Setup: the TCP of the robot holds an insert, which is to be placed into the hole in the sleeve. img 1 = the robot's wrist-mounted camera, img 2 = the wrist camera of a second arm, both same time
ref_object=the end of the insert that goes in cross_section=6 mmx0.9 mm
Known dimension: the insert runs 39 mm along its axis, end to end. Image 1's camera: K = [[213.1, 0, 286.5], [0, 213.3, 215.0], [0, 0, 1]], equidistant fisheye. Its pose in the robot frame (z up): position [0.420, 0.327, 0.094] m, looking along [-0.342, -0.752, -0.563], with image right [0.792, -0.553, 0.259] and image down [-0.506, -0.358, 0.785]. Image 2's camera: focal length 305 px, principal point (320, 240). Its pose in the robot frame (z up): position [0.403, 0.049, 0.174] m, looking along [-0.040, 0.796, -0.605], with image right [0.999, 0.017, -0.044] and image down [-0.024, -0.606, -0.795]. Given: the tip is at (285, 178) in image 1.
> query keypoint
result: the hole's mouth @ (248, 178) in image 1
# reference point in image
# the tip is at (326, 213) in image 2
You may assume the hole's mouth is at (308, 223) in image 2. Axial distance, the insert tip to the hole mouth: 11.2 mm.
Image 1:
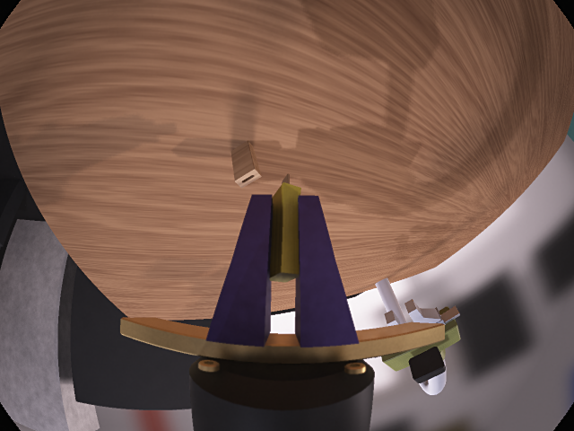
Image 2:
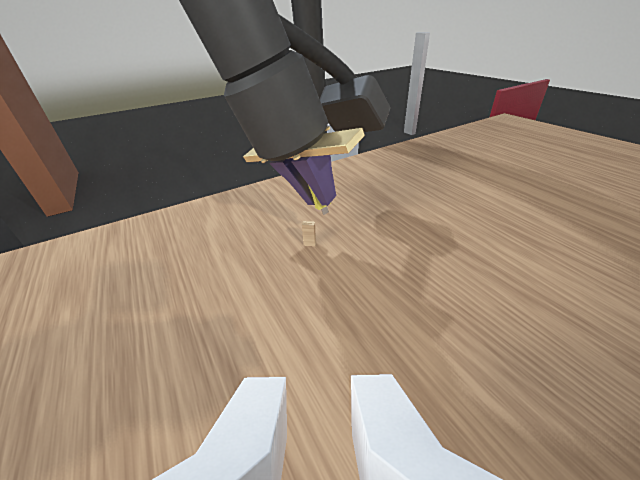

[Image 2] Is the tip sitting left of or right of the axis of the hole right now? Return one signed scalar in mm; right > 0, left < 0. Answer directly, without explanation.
15.8
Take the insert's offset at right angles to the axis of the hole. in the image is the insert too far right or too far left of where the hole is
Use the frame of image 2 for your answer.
too far right
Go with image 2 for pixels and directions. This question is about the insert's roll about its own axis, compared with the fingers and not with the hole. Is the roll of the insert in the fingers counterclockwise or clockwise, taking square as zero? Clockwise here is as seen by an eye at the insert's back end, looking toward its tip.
clockwise
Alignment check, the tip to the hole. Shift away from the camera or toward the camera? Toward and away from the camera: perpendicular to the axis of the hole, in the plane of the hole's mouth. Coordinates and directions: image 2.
away
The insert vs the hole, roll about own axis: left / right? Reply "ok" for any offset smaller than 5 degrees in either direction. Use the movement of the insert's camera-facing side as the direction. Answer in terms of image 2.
right
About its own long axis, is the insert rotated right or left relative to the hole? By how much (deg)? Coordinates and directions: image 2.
right, 39.4 degrees
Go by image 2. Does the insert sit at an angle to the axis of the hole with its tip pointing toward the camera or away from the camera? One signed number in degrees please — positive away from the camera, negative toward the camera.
-5.2
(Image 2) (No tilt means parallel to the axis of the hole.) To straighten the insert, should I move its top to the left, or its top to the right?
Top to the right
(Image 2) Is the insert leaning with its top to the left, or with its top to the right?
Top to the left
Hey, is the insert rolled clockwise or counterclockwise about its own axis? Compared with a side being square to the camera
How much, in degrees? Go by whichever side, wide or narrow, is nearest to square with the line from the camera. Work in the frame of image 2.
Unclear from this view: probably between 14.0 degrees counterclockwise and 75.0 degrees counterclockwise. A closer look or another angle would help.
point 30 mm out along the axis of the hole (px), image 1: (260, 235)
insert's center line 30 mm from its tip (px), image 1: (284, 249)
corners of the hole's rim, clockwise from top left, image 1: (241, 181), (253, 174), (254, 176), (243, 183)
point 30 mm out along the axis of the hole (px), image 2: (305, 193)
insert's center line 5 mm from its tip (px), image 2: (324, 208)
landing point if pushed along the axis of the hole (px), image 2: (326, 224)
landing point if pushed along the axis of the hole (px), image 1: (279, 160)
